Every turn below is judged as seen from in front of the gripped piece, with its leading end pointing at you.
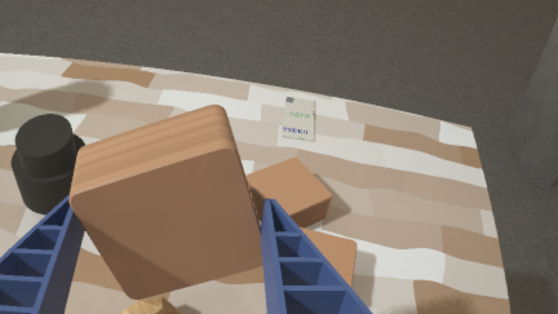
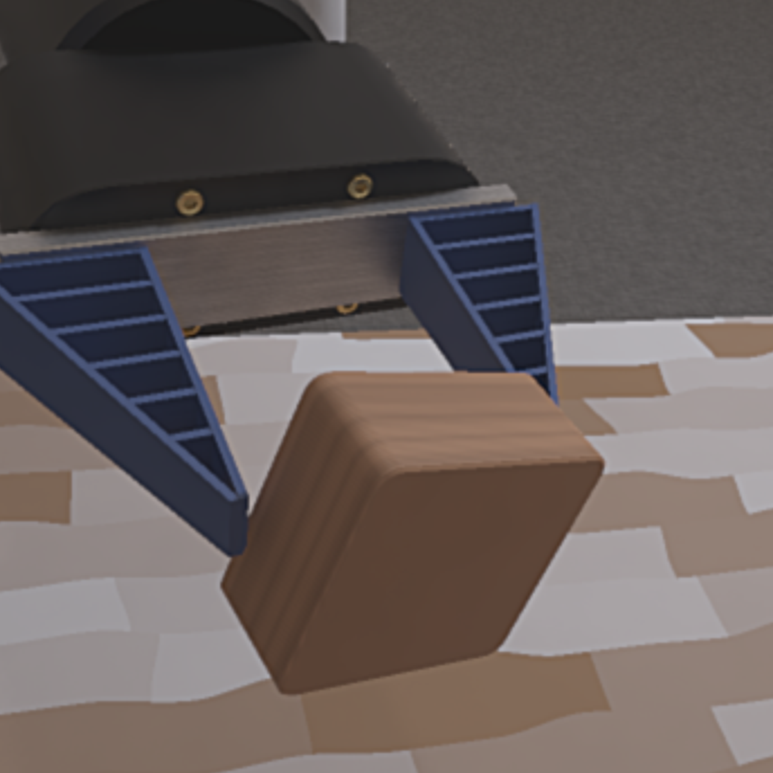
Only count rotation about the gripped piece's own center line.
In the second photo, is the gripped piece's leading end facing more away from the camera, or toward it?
toward

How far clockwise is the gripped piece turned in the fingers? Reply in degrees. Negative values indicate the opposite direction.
17.7

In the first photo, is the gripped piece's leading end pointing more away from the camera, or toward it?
away
